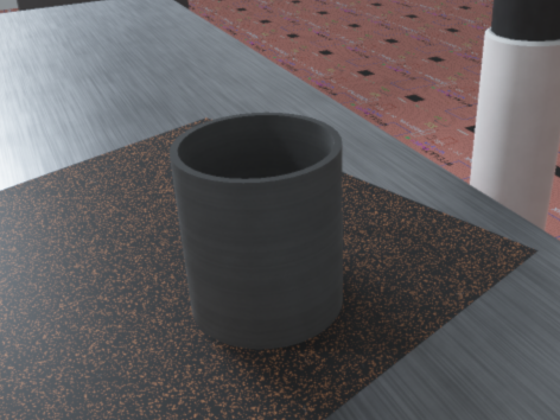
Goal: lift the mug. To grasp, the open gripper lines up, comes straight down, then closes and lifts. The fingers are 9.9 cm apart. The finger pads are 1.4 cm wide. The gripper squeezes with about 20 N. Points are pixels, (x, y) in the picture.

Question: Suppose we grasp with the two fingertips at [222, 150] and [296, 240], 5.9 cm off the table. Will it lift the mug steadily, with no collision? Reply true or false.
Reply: true
